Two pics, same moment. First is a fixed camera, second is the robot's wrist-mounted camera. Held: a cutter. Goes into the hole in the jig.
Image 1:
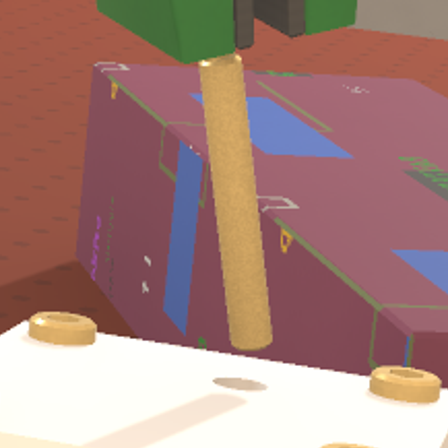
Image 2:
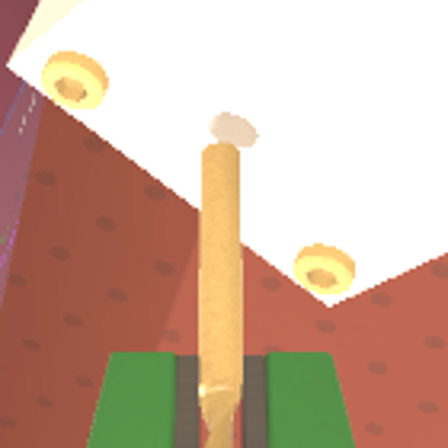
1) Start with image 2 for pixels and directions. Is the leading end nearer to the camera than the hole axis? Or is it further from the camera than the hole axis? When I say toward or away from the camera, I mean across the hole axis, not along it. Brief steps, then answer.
Image 2: leading end at (220, 152), hole at (233, 131)
Image 1: leading end at (252, 345), hole at (240, 384)
Let g be the gap along the axis, d the offset away from image 2's camera, and s the offset to the right in image 2
s ≈ -0.4 mm
In image 2 it looks 2.4 mm out along the axis: 0.76 g + 0.65 d = 2.4
In image 1 it looks 3.8 mm out along the axis: 0.98 g + 0.2 d - 0.06 s = 3.8
Solving: g = 4.1 mm, d = -1.1 mm
=> Nearer
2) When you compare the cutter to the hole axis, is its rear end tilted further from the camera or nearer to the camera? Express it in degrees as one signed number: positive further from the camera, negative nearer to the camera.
-6
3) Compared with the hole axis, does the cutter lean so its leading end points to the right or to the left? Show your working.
Leading end at (220, 152)
30 mm back along its center line: (220, 410)
If it were straight, that would be at (126, 405)
The difference has a component of 89.3 px to the right
At about 11.71 px/mm, that's 89.3 / 11.71 = 7.6 mm
Its rear end leans asin(7.6 / 30) = 15° that way, so its leading end points to the left
=> Left
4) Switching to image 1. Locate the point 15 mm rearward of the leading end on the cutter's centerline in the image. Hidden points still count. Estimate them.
(235, 195)
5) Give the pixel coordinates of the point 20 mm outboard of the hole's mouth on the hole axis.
(264, 179)
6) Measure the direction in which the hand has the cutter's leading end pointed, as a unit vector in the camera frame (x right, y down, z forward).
[0.13, 0.96, 0.25]
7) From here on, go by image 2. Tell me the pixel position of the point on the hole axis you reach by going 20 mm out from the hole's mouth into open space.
(175, 286)
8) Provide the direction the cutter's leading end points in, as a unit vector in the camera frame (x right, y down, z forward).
[0.01, -0.75, 0.66]
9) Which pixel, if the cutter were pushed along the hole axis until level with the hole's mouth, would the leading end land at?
(232, 123)
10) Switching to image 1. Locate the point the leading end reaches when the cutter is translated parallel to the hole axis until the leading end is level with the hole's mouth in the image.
(247, 387)
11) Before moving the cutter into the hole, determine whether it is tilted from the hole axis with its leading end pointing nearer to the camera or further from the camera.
Further
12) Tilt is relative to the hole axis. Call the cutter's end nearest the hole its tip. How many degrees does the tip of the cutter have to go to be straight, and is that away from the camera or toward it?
10°, toward the camera
